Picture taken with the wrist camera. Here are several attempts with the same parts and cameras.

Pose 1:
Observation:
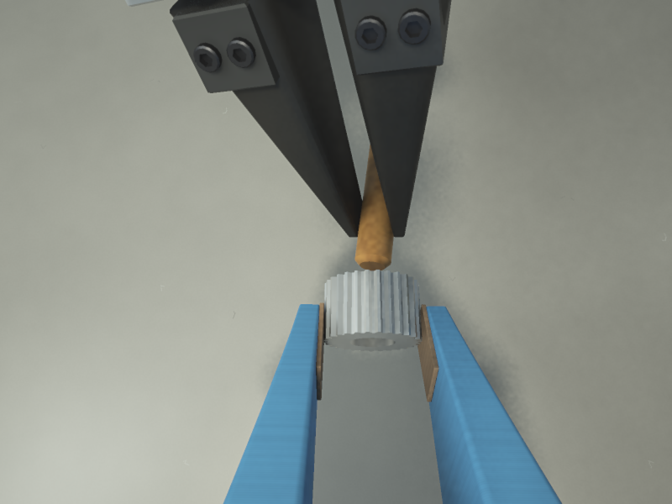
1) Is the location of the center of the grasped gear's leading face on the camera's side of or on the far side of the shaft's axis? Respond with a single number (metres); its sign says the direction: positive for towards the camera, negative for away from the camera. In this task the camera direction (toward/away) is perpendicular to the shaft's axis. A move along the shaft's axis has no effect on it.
0.0055
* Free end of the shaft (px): (372, 266)

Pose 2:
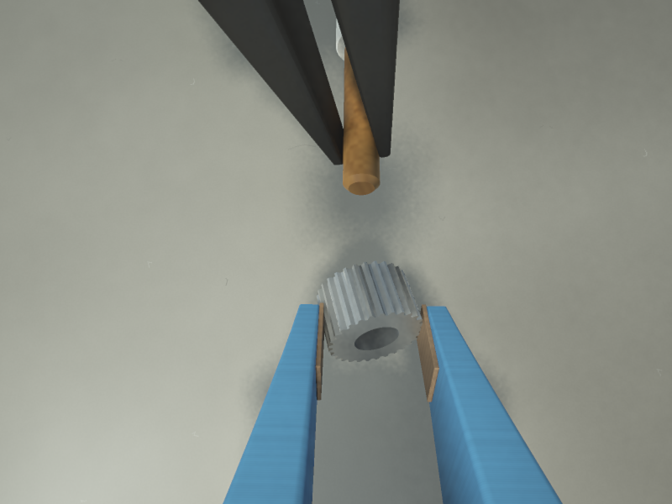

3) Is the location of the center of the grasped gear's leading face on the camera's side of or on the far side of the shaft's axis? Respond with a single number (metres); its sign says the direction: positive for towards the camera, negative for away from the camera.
-0.0094
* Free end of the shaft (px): (361, 188)

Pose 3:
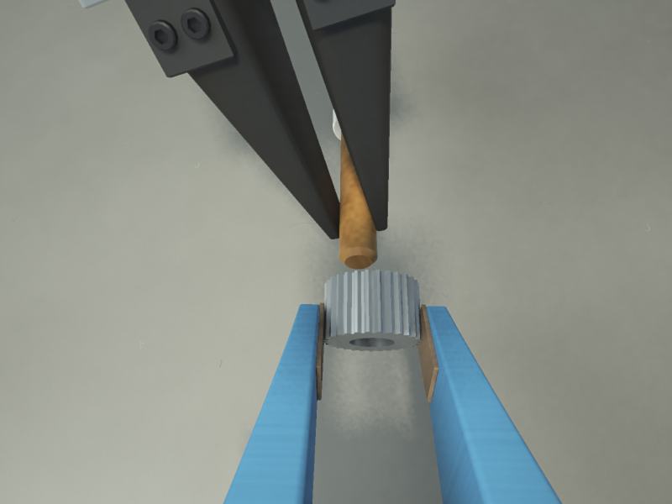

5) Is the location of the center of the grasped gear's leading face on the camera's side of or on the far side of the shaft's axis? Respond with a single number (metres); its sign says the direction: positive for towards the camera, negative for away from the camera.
-0.0035
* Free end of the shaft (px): (358, 262)

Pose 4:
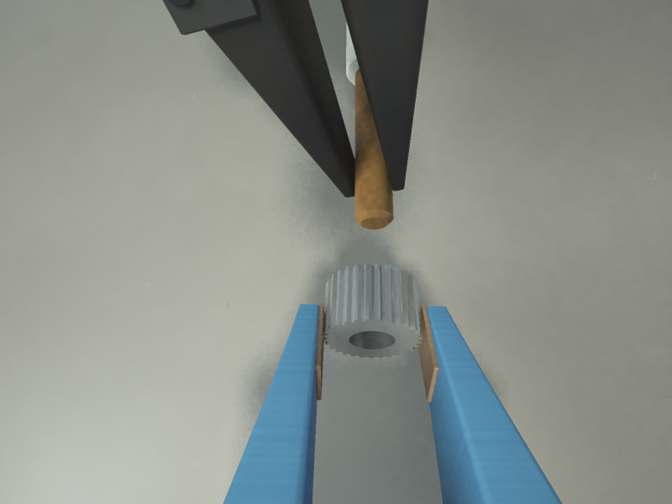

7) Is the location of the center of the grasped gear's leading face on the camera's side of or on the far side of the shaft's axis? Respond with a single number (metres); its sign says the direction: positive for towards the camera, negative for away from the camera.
-0.0090
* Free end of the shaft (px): (374, 223)

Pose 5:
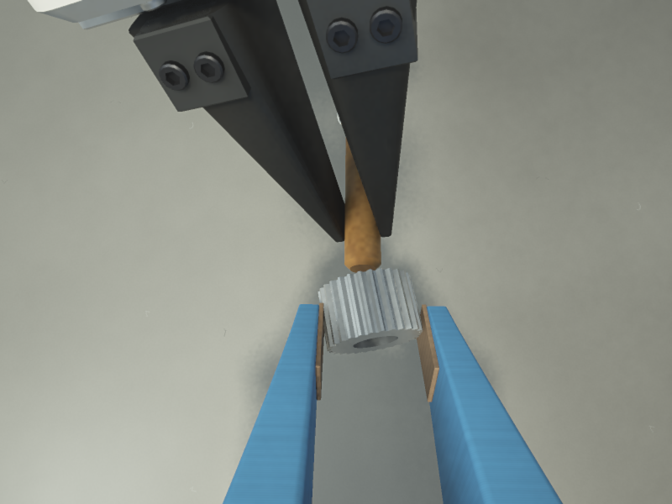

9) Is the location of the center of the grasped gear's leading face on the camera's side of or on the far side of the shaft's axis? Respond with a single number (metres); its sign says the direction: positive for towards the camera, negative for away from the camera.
0.0041
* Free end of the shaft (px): (362, 269)

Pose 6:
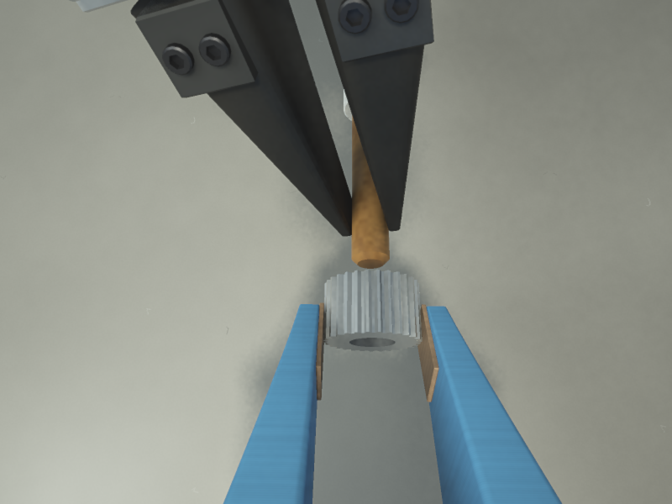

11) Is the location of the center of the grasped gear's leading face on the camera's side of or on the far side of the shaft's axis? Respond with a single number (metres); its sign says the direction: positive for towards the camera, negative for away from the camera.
-0.0001
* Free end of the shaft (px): (370, 264)

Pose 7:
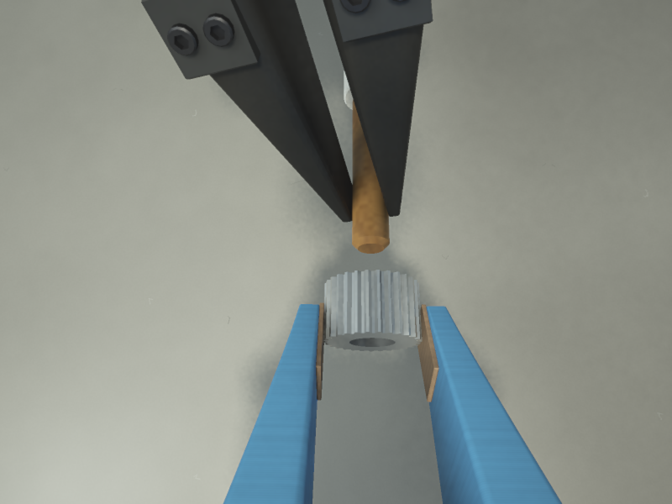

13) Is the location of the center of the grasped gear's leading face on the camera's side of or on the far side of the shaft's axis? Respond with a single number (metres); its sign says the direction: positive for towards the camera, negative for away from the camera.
0.0000
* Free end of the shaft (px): (370, 248)

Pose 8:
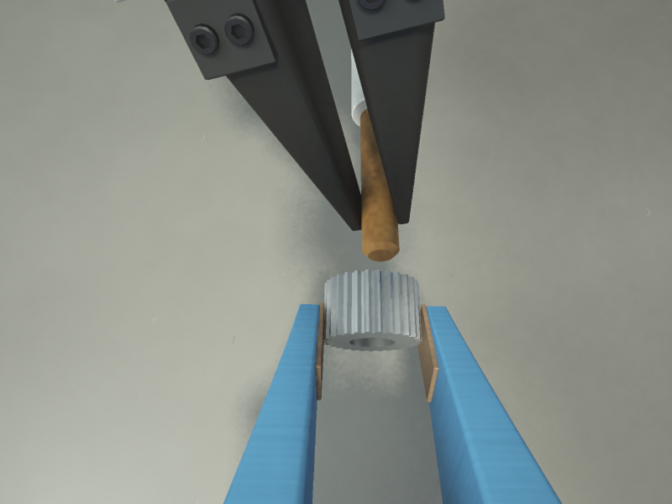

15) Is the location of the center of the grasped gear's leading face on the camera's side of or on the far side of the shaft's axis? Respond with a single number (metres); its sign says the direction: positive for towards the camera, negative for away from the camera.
0.0004
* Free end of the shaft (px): (381, 255)
